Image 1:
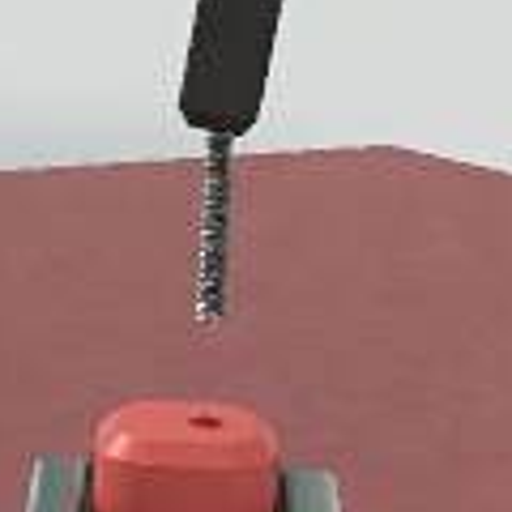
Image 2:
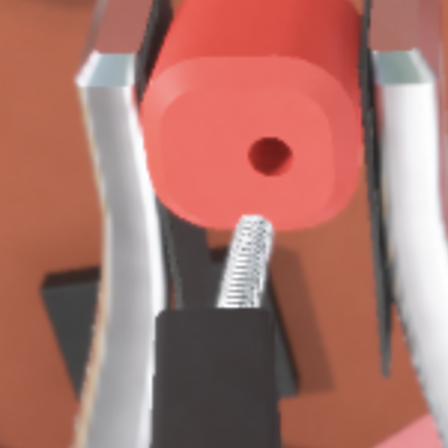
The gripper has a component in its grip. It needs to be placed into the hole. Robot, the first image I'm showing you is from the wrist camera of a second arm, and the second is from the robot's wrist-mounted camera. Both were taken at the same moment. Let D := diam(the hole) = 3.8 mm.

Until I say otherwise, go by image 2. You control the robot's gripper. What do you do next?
It's lined up and straight, so slide it straight in.
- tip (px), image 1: (211, 318)
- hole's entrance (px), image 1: (206, 422)
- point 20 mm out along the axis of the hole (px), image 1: (215, 231)
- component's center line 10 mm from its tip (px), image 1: (216, 222)
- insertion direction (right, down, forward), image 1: [-0.03, 0.98, 0.20]
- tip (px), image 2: (254, 229)
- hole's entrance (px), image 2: (270, 156)
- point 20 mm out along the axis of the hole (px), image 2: (240, 297)
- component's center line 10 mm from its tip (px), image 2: (238, 305)
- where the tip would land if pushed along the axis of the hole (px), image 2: (270, 156)
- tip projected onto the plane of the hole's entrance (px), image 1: (206, 422)
